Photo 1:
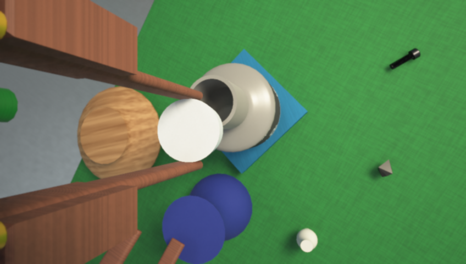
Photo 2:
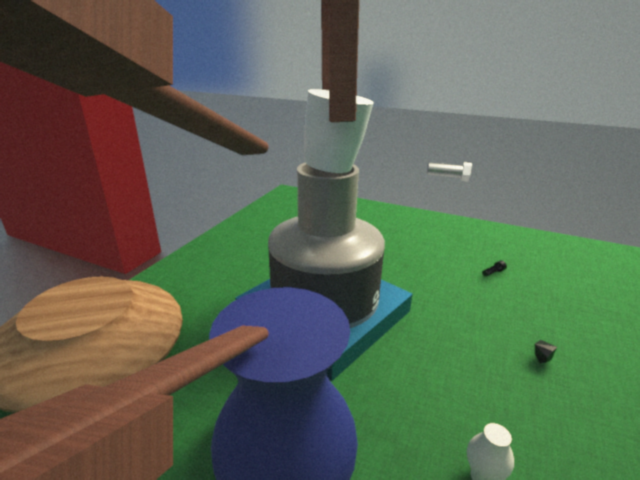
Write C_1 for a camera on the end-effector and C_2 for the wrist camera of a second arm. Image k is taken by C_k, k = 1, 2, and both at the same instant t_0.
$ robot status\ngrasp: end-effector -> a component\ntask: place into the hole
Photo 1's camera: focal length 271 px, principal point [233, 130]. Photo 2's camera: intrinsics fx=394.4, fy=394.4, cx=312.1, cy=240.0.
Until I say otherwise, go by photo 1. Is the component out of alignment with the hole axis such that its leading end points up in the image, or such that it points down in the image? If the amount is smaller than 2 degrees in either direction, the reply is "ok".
ok
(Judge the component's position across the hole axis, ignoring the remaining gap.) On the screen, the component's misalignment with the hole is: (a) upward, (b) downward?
(b) downward
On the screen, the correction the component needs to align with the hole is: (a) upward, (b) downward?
(a) upward
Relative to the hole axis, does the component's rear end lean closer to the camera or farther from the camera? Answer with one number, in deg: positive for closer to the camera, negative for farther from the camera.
+9
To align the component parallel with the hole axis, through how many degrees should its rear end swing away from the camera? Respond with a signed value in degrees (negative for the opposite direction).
+9
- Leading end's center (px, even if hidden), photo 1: [203, 130]
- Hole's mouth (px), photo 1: [210, 102]
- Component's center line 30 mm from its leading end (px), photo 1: [191, 130]
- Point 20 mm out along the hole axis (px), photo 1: [199, 98]
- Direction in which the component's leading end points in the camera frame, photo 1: [0.11, 0.00, 0.99]
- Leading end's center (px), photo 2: [327, 164]
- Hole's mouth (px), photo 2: [327, 168]
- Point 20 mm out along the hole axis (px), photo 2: [328, 135]
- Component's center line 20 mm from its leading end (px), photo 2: [334, 128]
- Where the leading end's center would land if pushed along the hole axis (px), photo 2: [327, 179]
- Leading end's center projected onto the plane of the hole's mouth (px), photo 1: [208, 130]
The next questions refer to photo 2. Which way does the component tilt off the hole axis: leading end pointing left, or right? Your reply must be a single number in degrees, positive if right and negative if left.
-9
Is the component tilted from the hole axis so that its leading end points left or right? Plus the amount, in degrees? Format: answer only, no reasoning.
Left, 9 degrees
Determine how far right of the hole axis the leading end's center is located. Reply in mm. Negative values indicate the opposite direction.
-0.1
